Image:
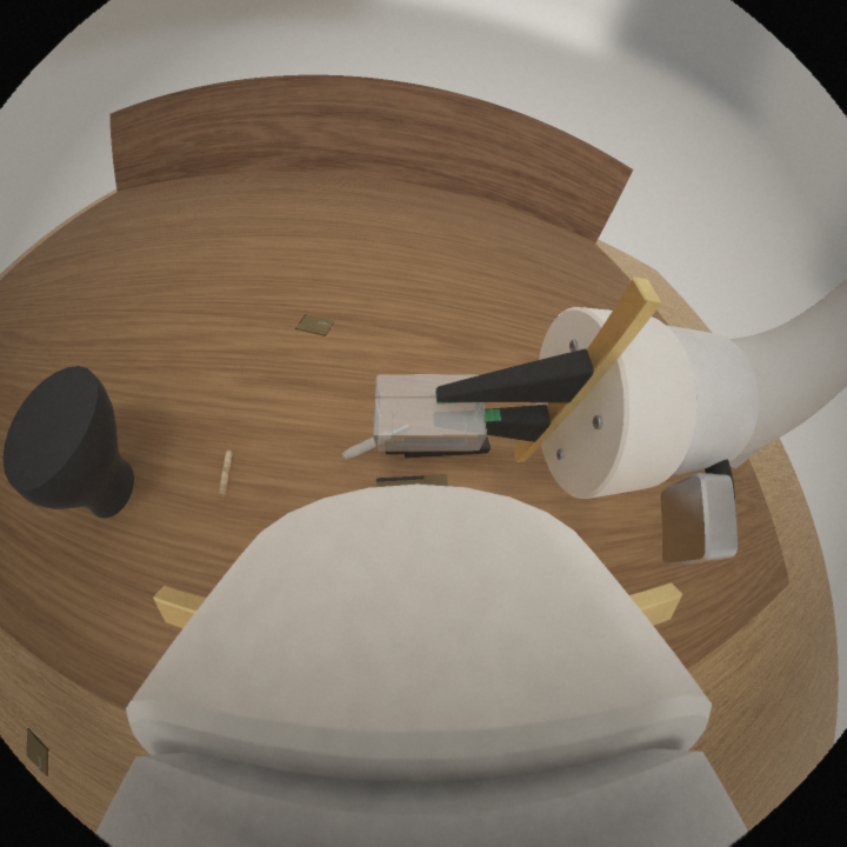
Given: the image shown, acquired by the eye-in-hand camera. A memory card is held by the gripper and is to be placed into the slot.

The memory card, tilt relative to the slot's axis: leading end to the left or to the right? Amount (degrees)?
left, 6°

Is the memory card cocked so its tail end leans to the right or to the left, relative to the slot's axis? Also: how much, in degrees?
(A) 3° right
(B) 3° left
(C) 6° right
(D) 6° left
C

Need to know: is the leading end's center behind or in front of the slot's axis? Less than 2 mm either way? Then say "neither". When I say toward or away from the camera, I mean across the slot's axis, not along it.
neither

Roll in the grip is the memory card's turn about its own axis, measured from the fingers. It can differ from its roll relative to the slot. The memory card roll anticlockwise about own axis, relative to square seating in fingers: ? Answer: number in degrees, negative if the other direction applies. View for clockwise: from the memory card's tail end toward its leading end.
-8

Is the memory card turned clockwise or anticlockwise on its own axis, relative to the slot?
clockwise

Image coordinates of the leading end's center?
(411, 476)

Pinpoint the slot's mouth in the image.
(429, 443)

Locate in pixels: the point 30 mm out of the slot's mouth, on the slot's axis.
(430, 529)

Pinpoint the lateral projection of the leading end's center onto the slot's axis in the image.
(430, 476)

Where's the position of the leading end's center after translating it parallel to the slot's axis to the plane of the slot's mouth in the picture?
(411, 443)
